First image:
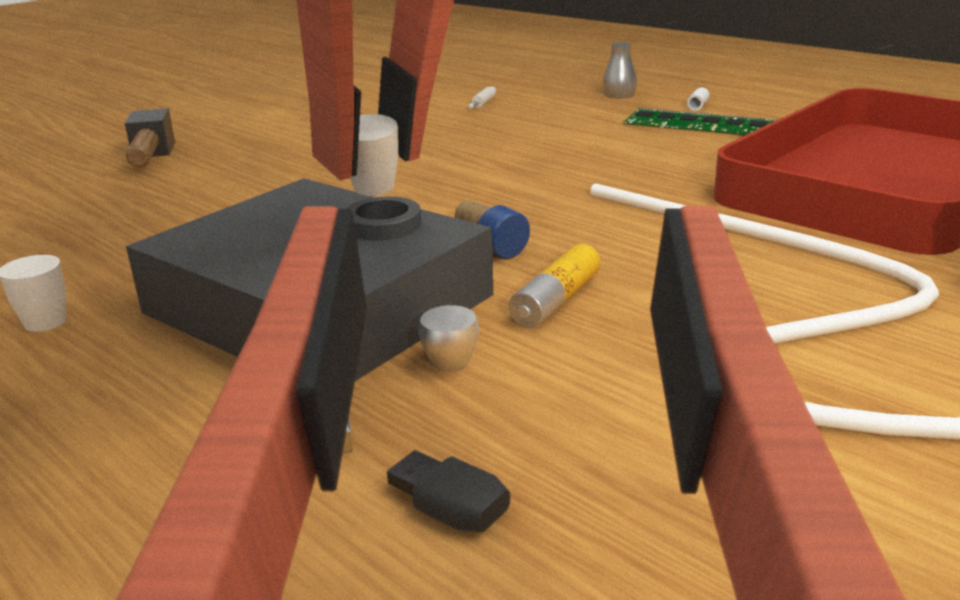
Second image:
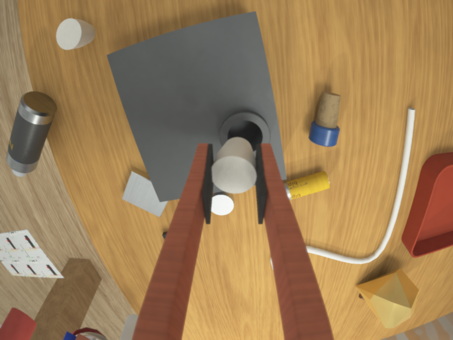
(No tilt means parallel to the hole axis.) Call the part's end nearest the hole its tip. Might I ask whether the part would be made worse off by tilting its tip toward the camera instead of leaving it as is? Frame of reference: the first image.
No

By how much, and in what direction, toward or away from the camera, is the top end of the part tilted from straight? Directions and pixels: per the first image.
9° toward the camera

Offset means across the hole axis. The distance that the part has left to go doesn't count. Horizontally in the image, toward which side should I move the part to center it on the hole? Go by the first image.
The right.

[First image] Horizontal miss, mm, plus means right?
-2.2 mm

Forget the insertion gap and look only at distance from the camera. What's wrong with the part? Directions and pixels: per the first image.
Too close to the camera.

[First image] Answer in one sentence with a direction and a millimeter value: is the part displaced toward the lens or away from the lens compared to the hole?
It is displaced 4.6 mm toward the lens.

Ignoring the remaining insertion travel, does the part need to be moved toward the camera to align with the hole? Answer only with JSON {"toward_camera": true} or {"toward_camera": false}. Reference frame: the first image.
{"toward_camera": false}
